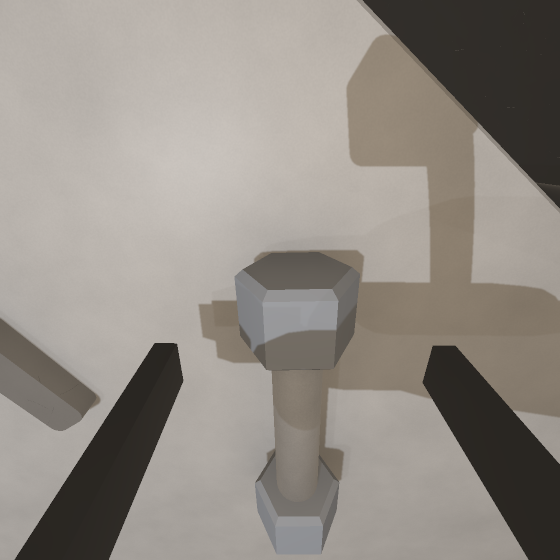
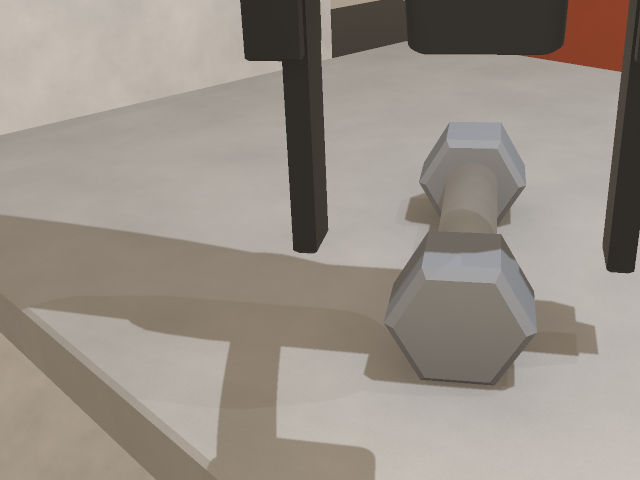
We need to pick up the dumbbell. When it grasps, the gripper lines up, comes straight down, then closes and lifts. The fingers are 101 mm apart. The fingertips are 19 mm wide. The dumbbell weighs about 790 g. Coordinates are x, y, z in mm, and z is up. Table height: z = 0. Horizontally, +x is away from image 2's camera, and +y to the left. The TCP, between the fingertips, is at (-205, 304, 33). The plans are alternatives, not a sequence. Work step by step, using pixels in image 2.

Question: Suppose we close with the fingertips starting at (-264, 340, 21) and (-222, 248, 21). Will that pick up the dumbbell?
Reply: Open fingertips: (368, 377) and (624, 300)
Their height above the table: 21 mm
Way in: clear.
The fingers overlap it by 23 mm from their tips.
They meet a corner or a slope.
That's too steep for friction to hold.
Answer: No.

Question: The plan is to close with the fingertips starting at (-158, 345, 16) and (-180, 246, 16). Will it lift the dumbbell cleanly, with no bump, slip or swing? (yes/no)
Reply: Open fingertips: (345, 244) and (594, 259)
Their height above the table: 16 mm
Way in: clear.
The fingers overlap it by 18 mm from their tips.
Width at the pads: 23 mm
Once gripped, the pads press on it head-on.
Weight: about 790 g
Center of mass: (467, 228), 11 mm horizontally from the middle of where it's gripped
The pads can hold that.
Answer: yes

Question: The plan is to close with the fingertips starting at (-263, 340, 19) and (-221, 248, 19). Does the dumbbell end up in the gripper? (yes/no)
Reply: Open fingertips: (369, 381) and (623, 304)
Their height above the table: 19 mm
Way in: clear.
The fingers overlap it by 25 mm from their tips.
They meet a corner or a slope.
That's too steep for friction to hold.
Answer: no

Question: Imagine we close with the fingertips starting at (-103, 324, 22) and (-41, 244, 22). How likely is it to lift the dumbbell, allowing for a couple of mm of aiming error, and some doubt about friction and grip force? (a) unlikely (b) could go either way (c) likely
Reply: Open fingertips: (385, 184) and (522, 138)
Their height above the table: 22 mm
Way in: clear.
The fingers overlap it by 22 mm from their tips.
They meet a corner or a slope.
That's too steep for friction to hold.
Answer: a

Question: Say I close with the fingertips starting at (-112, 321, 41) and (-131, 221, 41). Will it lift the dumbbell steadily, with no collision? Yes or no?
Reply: Open fingertips: (393, 153) and (622, 157)
Their height above the table: 41 mm
Way in: clear.
Between the pads: nothing. They close 1 mm to the side of it.
Answer: No

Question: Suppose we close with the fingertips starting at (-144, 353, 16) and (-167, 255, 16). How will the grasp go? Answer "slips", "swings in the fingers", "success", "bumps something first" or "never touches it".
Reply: Open fingertips: (325, 233) and (564, 246)
Their height above the table: 16 mm
Way in: clear.
The fingers overlap it by 18 mm from their tips.
Width at the pads: 23 mm
Once gripped, the pads press on it head-on.
Weight: about 790 g
Center of mass: (467, 228), 1 mm horizontally from the middle of where it's gripped
The pads can hold that.
Answer: success
